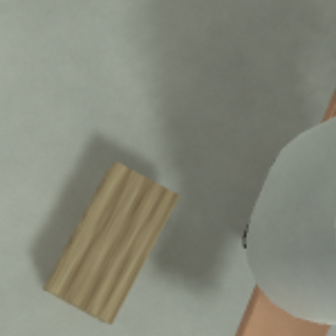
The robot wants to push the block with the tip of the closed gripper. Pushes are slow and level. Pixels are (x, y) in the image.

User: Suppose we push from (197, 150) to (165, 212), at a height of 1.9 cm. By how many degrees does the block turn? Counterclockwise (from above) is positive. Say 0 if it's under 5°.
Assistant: -7
